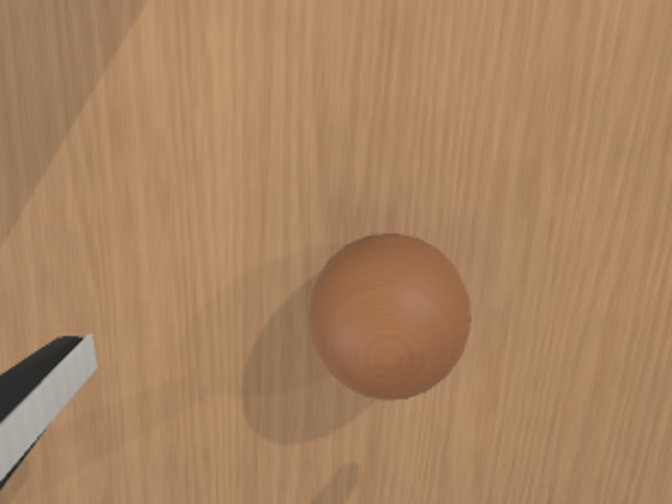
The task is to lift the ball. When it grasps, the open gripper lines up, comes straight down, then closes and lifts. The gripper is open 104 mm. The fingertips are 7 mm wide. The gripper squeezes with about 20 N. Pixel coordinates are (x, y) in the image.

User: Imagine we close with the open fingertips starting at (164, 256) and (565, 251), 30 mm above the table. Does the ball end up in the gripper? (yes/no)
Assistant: no
